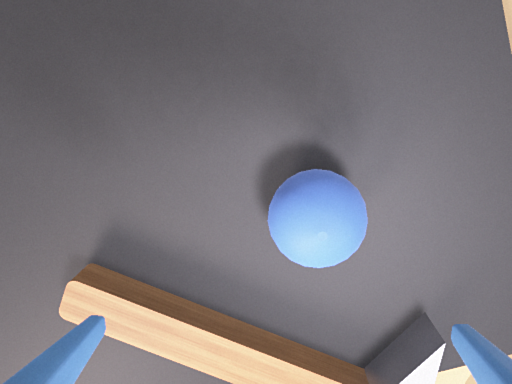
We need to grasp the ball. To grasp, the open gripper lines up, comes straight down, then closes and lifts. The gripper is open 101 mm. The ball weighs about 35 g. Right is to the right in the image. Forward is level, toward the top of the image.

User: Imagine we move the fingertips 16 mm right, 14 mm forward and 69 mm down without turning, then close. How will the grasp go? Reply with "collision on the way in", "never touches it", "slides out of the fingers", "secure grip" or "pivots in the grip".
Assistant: slides out of the fingers

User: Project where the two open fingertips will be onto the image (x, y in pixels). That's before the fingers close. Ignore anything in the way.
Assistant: (200, 208) and (425, 210)

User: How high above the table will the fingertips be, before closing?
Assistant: 38 mm

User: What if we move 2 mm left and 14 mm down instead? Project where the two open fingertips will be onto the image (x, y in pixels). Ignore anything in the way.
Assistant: (115, 299) and (424, 305)
